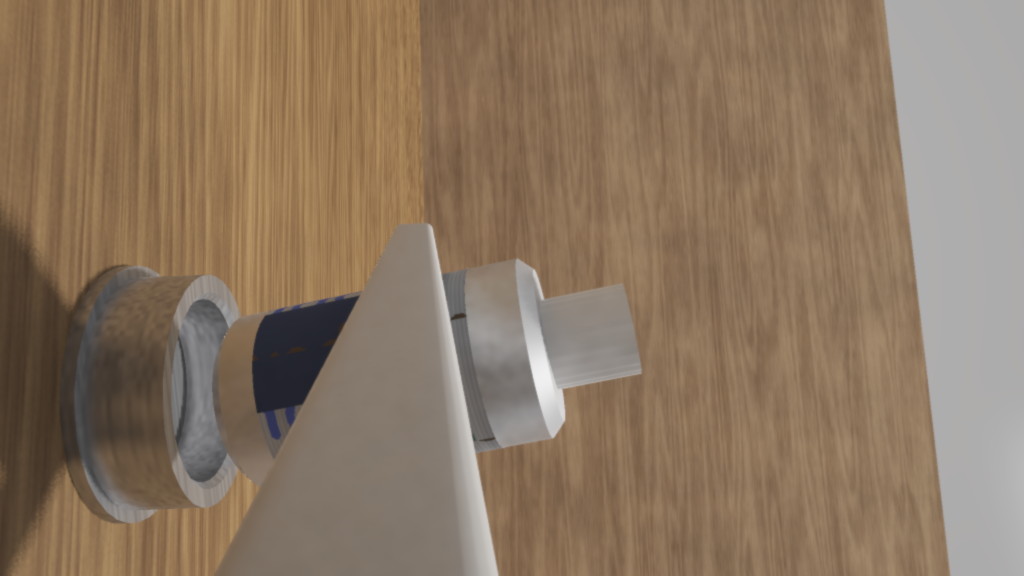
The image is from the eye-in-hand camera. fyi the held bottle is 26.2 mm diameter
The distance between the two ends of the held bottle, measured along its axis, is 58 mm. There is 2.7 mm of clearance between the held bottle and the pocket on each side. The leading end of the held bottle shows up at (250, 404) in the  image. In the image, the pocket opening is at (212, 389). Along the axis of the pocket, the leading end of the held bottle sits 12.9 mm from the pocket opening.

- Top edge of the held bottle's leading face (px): (240, 331)
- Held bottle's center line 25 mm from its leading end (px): (411, 372)
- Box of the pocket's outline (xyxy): [174, 298, 243, 482]
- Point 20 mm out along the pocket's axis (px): (327, 384)
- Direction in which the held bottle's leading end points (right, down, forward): [-0.97, 0.20, 0.10]
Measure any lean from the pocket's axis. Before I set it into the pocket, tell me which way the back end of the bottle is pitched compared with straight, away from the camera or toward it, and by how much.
Toward the camera by 8°
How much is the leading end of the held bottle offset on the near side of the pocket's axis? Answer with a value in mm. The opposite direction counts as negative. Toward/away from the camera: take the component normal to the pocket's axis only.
19
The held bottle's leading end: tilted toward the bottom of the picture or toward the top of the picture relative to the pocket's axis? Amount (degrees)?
9 degrees down
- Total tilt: 11 degrees
